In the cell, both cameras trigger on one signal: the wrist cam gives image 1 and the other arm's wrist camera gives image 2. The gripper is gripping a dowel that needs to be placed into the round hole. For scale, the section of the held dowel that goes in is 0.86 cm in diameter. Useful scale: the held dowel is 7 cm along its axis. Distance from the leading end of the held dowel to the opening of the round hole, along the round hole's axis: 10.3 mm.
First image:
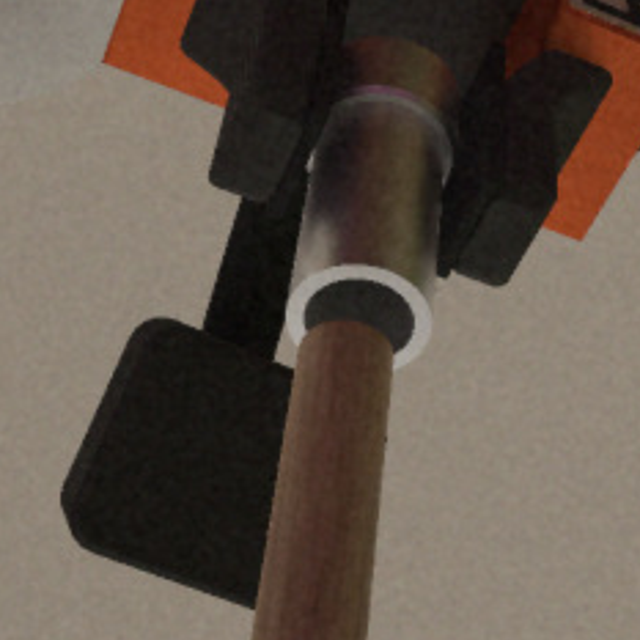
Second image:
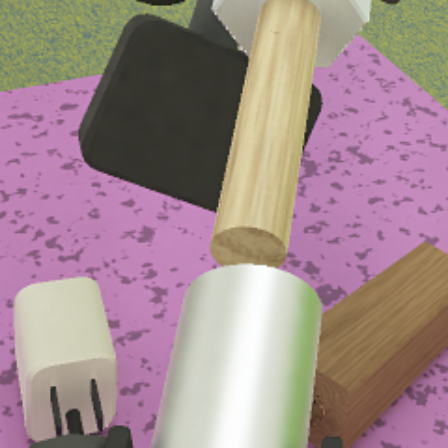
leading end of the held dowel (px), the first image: (346, 356)
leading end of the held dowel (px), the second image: (248, 251)
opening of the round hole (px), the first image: (359, 321)
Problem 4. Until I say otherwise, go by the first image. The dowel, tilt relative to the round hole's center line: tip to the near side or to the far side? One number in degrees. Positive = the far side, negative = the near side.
0
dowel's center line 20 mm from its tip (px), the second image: (271, 122)
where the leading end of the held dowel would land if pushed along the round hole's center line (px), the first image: (355, 283)
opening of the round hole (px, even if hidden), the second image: (253, 306)
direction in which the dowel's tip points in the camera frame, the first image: [-0.02, -0.64, 0.76]
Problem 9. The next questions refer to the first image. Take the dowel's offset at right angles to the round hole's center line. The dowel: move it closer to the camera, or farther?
Farther
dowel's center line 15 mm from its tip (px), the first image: (330, 477)
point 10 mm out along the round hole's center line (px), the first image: (350, 392)
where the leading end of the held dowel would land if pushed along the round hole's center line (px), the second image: (234, 330)
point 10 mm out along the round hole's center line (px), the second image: (266, 229)
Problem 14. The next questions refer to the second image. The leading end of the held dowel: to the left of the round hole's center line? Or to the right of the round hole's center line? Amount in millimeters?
1.5 mm left
